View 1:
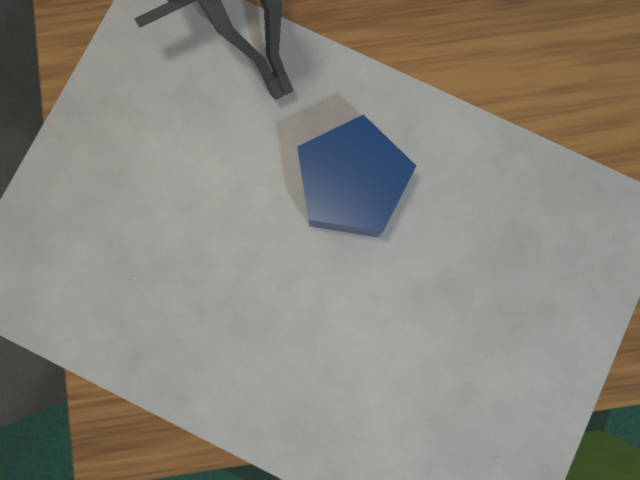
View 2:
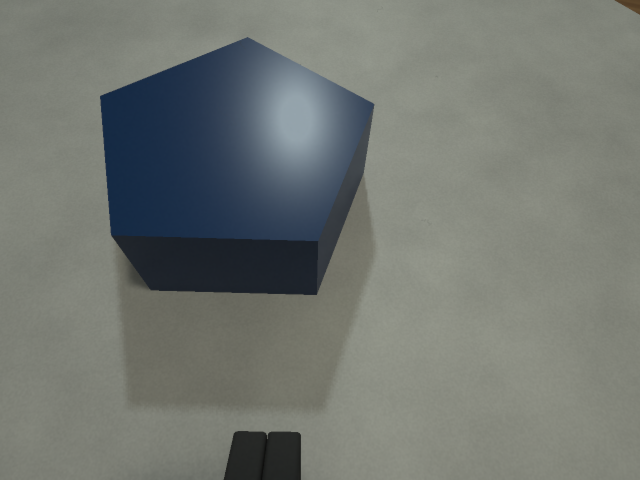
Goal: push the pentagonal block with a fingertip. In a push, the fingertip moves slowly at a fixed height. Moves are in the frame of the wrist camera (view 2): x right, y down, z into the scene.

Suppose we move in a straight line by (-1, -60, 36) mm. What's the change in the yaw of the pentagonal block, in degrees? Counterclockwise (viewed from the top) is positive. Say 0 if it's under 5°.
8
